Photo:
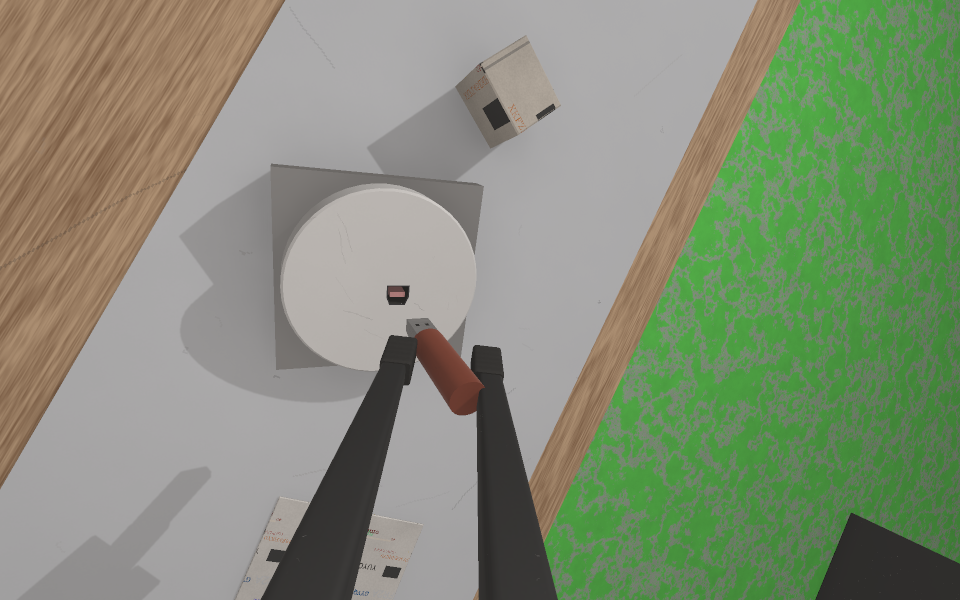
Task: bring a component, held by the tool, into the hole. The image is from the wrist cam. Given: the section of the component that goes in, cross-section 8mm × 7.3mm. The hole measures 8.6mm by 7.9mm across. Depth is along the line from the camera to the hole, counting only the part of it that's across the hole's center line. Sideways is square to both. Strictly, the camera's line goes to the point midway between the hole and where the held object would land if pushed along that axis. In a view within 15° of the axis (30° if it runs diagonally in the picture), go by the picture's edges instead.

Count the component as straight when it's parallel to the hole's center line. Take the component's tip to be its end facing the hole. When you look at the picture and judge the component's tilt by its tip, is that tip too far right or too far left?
The tip is too far left.

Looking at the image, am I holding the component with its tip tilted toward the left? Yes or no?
Yes

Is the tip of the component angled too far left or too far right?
Too far left

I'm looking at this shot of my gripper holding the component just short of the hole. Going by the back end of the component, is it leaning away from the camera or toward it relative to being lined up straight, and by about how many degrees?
Away from the camera, 2°

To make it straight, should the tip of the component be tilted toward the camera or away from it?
The tip should be tilted 2° away from the camera.

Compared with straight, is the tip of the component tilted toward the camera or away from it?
The tip is tilted 2° toward the camera.
